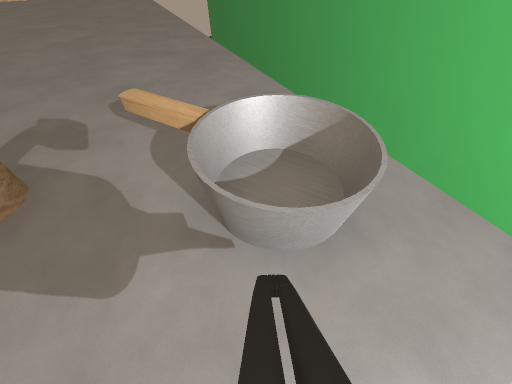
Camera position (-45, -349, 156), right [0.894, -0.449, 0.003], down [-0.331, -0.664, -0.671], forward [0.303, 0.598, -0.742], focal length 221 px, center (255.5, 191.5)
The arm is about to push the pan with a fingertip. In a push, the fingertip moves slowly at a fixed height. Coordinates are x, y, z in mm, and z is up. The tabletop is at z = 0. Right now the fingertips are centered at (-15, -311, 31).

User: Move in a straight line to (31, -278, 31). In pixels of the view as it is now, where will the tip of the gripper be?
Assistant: (305, 207)

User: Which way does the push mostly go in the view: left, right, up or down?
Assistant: up

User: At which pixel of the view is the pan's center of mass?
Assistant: (273, 170)

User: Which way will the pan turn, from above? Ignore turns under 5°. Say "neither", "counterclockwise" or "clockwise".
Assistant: counterclockwise
